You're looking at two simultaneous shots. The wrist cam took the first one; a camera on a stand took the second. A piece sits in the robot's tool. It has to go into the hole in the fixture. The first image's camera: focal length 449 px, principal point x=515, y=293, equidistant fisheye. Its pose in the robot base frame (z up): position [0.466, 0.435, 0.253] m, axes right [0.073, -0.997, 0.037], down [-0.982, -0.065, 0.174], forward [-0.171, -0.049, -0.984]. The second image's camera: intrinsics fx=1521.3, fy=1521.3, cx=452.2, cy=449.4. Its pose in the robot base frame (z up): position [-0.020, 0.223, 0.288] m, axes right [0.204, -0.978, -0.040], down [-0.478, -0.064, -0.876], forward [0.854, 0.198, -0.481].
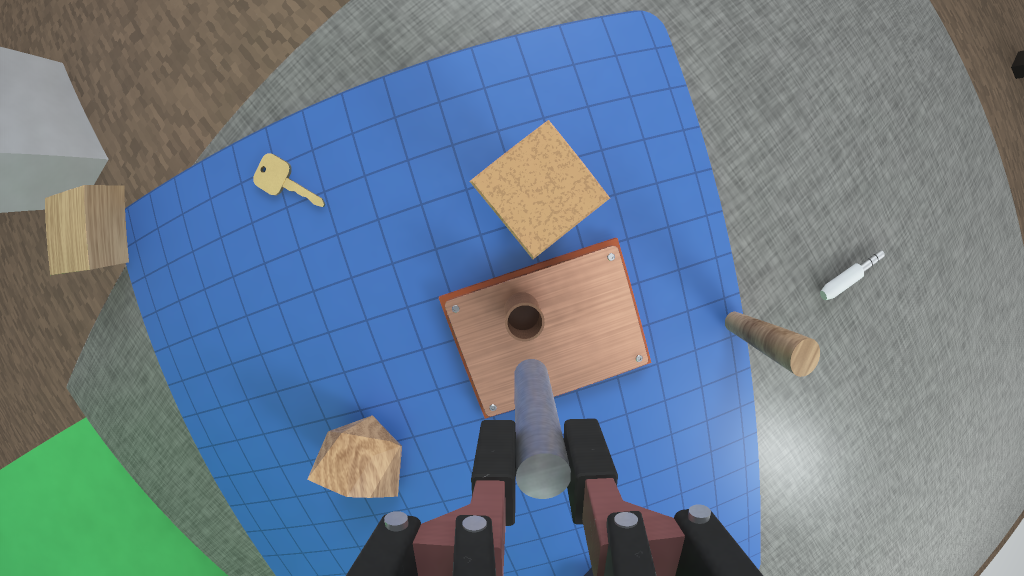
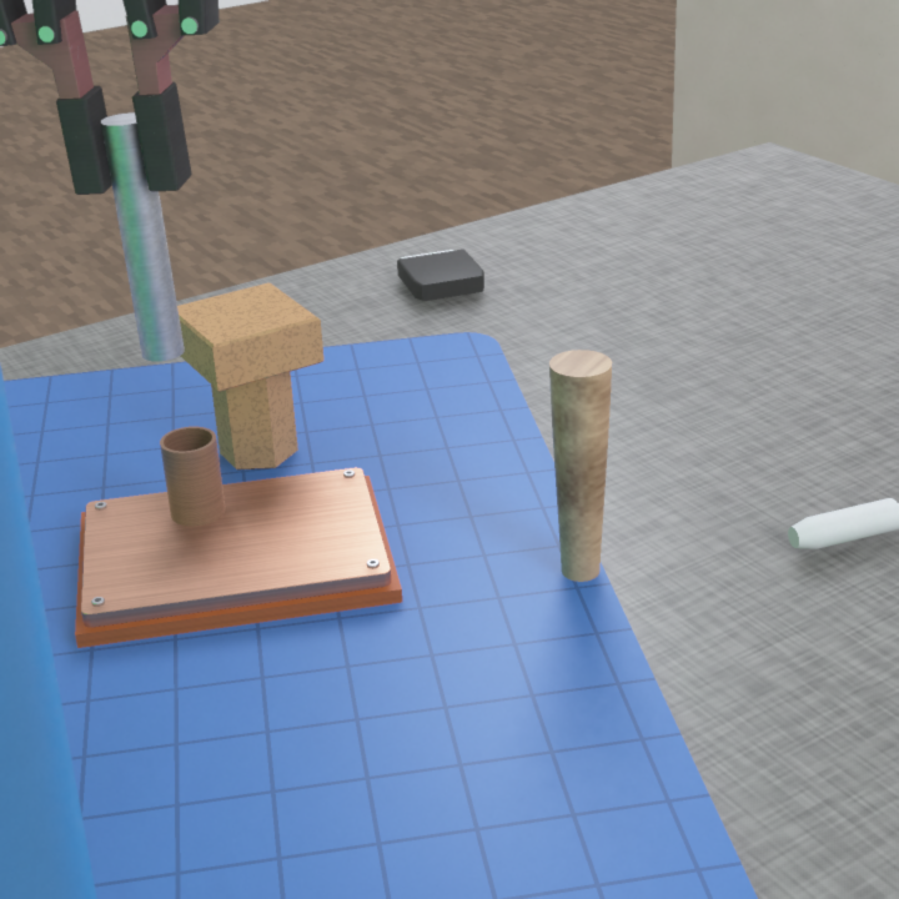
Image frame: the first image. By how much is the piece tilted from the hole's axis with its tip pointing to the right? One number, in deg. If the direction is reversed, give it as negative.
1
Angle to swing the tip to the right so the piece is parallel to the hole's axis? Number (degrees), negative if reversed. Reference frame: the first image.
-1
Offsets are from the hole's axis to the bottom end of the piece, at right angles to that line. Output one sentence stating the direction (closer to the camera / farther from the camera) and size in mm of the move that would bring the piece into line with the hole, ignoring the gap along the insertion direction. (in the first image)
Move it 12.5 mm closer to the camera.
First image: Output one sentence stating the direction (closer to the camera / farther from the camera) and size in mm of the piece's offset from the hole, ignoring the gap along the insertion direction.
The piece is 12.5 mm farther from the camera.
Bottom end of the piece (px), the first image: x=531, y=374
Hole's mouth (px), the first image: x=524, y=322
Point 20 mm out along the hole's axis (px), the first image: x=527, y=333
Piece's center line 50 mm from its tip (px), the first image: x=537, y=428
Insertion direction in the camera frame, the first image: [-0.04, -0.17, 0.98]
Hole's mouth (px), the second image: x=187, y=439
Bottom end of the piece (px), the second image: x=163, y=352
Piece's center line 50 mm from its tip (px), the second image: x=138, y=206
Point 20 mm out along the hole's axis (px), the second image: x=180, y=388
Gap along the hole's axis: 39.3 mm
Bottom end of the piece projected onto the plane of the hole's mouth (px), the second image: x=178, y=457
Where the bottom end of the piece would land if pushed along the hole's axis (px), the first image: x=525, y=347
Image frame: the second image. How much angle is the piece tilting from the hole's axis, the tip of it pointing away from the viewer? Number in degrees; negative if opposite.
-2
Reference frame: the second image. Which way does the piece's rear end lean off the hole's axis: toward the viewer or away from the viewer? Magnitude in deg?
Away, 2°
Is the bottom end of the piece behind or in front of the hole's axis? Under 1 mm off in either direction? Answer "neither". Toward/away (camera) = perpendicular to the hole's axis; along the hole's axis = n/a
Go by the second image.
In front
